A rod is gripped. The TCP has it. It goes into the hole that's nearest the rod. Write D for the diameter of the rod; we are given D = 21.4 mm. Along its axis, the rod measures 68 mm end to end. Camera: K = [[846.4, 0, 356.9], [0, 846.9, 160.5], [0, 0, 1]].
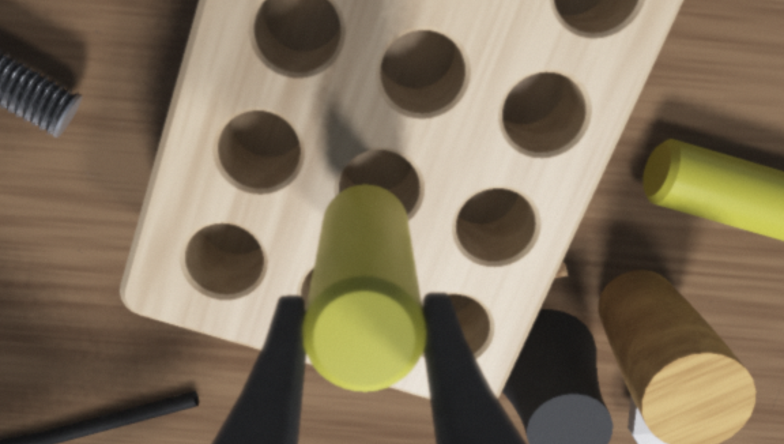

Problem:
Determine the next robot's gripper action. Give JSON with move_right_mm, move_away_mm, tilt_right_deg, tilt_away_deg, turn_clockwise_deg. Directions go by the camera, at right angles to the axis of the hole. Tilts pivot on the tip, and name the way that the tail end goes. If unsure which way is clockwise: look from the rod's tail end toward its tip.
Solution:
{"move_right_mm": 4.1, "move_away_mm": -3.5, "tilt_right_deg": 1, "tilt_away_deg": 7, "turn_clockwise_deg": 0}
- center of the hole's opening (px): [379, 189]
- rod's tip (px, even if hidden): [365, 224]
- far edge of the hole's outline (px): [381, 227]
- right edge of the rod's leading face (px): [400, 222]
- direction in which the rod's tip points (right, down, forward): [0.01, -0.22, 0.98]
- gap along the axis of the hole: 14.0 mm
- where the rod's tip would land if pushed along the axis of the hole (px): [364, 203]
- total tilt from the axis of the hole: 7°
